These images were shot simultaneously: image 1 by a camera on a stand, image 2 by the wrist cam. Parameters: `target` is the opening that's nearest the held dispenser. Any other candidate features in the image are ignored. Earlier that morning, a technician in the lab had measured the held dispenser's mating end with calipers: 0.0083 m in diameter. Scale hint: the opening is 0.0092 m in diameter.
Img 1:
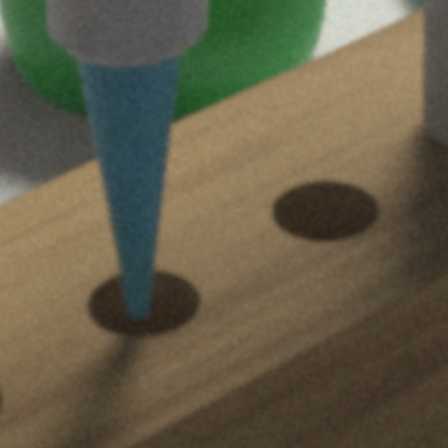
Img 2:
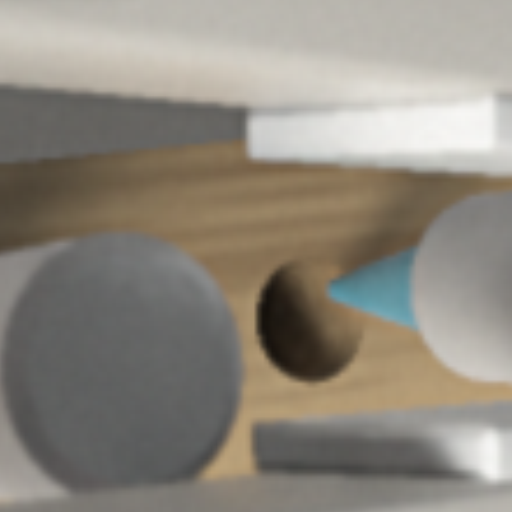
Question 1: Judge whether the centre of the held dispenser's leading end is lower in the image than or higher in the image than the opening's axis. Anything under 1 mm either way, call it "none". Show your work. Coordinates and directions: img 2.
Leading end at x=337, y=289, opening at x=310, y=320
Gap along the axis ≈ 1.1 mm
Pushed straight in, it lands at x=330, y=290
Its miss has a component of 27.7 px up in the image
Scale that way ≈ 13.69 px/mm
Offset = 27.7 / 13.69 = 2.0 mm
Answer: higher
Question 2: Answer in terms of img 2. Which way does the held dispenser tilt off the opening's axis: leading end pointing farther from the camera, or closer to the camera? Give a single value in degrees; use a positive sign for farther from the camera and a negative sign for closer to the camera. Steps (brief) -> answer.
Leading end at x=337, y=289
20 mm back along its center line: x=454, y=287
If it were straight, that would be at x=467, y=273
The difference has a component of 14.0 px closer to the camera
At about 12.75 px/mm, that's 14.0 / 12.75 = 1.1 mm
Its back end leans asin(1.1 / 20) = 3° that way, so its leading end points farther from the camera
Answer: 3
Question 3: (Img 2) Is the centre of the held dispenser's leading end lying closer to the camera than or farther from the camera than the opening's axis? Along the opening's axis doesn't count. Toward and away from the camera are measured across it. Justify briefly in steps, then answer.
Img 2: leading end at x=337, y=289, opening at x=310, y=320
Img 1: leading end at x=138, y=312, opening at x=143, y=302
Let g be the gap along the axis, d the offset away from img 2's camera, and s the offset downward in img 2
s ≈ -2.0 mm
In img 2 it looks 2.2 mm out along the axis: 0.44 g + 0.9 d + 0.01 s = 2.2
In img 1 it looks -0.7 mm out along the axis: 0.81 g - 0.33 d + 0.49 s = -0.7
Solving: g = 1.1 mm, d = 1.9 mm
Answer: farther
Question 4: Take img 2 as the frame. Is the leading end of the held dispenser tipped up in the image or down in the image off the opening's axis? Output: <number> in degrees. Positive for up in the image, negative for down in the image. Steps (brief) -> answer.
Leading end at x=337, y=289
20 mm back along its center line: x=454, y=287
If it were straight, that would be at x=467, y=273
The difference has a component of 13.4 px down in the image
At about 15.1 px/mm, that's 13.4 / 15.1 = 0.9 mm
Its back end leans asin(0.9 / 20) = 3° that way, so its leading end points up in the image
Answer: 3
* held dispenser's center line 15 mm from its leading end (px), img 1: x=132, y=147
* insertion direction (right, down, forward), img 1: [0.02, 0.87, 0.49]
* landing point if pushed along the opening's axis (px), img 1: x=139, y=323
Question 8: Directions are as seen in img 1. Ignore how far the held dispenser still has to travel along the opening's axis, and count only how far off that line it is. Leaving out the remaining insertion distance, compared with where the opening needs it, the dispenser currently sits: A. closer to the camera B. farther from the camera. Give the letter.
A
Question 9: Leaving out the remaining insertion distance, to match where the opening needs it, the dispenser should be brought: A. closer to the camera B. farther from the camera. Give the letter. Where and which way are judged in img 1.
B
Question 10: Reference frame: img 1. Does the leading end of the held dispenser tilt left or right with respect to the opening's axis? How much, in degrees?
1° left
